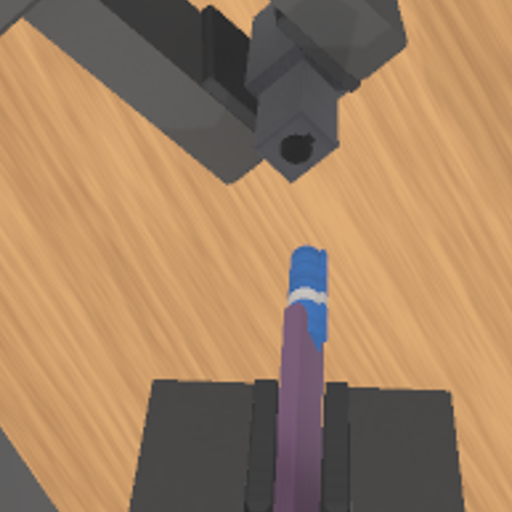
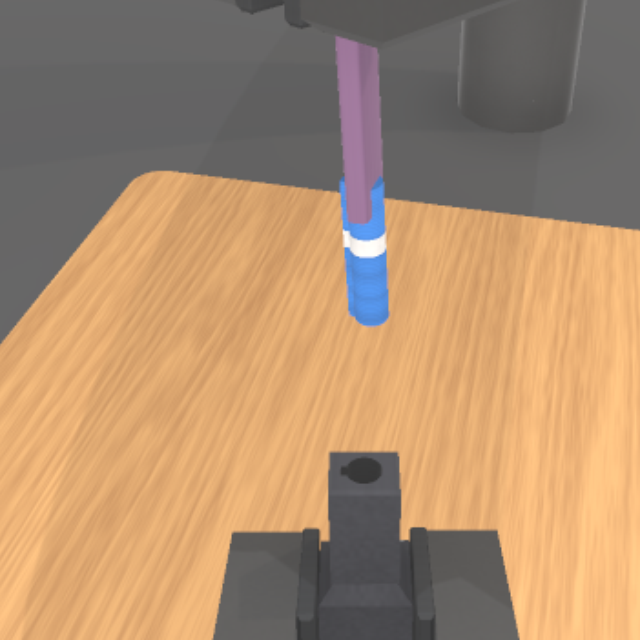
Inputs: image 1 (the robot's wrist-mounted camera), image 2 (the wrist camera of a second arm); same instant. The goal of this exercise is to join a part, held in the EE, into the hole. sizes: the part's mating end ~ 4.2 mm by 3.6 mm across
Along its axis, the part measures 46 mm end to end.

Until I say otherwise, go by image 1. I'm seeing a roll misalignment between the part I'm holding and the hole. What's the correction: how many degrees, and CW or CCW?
18° CCW
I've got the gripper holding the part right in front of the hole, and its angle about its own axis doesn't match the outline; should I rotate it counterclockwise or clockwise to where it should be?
Rotate it 18° counterclockwise.
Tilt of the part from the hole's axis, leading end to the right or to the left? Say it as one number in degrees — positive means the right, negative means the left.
0
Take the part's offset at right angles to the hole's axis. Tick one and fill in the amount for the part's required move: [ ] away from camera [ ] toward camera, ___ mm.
Toward camera, 3.2 mm
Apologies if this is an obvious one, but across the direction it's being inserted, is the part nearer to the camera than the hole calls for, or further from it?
further
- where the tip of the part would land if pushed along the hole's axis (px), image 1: (309,172)
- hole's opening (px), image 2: (364,470)
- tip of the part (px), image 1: (306,259)
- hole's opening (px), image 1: (296,149)
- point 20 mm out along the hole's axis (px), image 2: (362,324)
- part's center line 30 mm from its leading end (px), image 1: (299,431)
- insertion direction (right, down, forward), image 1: [0.03, -0.38, 0.92]
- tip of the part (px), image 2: (371,316)
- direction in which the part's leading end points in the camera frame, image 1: [0.04, -0.33, 0.94]
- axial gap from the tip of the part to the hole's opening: 18.6 mm
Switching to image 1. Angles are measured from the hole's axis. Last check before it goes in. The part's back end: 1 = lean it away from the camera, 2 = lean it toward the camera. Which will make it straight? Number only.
1
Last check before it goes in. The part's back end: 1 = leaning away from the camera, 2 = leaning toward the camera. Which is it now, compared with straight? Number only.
2
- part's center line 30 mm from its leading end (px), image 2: (357,51)
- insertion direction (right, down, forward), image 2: [0.01, 0.87, 0.49]
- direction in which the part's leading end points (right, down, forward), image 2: [0.05, 0.85, 0.53]
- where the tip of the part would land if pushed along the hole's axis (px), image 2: (372,448)
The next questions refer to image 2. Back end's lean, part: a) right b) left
b
